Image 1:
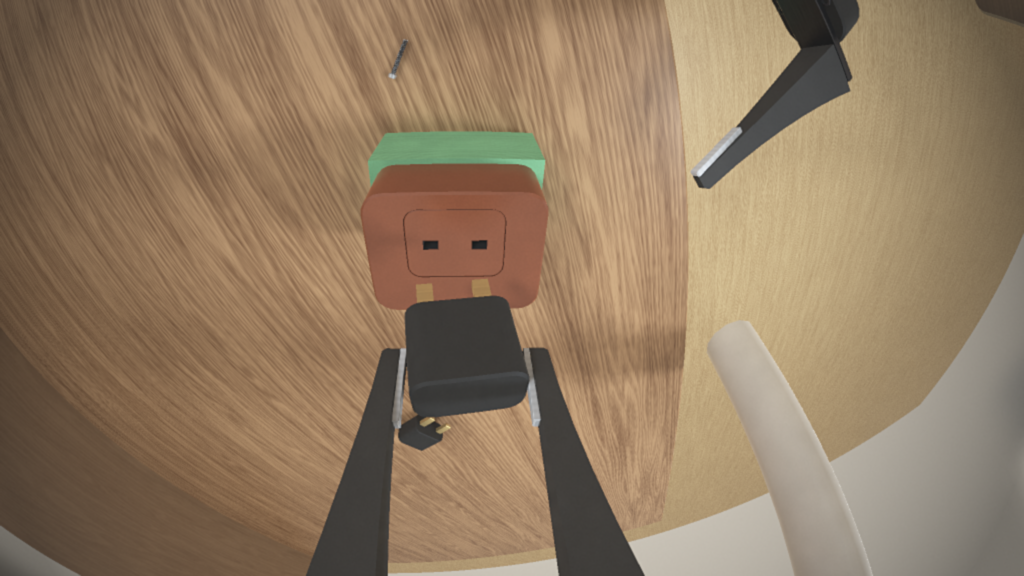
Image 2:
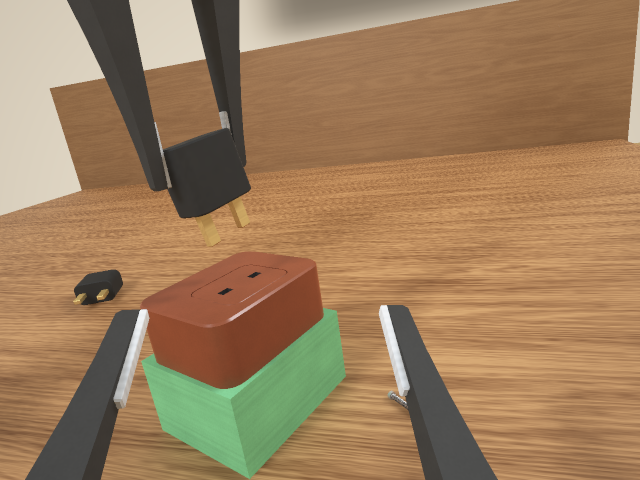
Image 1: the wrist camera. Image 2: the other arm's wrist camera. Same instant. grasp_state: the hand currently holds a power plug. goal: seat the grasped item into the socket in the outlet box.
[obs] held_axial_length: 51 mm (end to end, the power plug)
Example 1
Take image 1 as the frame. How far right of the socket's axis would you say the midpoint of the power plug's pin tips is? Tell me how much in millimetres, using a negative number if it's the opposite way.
-0.5
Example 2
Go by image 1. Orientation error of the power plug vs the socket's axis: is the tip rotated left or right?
Left
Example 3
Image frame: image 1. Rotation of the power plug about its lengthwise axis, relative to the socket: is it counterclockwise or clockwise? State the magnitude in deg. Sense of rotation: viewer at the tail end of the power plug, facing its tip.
Clockwise, 1°
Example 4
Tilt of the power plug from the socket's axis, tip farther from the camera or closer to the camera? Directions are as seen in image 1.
Closer
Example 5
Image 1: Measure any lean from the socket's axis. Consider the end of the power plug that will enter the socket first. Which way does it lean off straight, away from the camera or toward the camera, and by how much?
Toward the camera, 6°
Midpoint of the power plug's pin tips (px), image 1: (451, 284)
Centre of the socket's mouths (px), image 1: (454, 244)
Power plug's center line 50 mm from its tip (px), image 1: (470, 395)
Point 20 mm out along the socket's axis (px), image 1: (453, 271)
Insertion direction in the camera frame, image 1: [-0.09, -0.63, 0.77]
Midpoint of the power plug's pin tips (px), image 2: (229, 234)
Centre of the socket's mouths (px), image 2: (240, 282)
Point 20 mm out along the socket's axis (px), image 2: (232, 248)
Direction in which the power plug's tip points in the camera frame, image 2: [0.30, 0.89, 0.34]
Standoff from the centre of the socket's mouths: 27.3 mm
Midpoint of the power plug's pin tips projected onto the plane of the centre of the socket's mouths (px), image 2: (240, 282)
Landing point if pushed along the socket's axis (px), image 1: (453, 246)
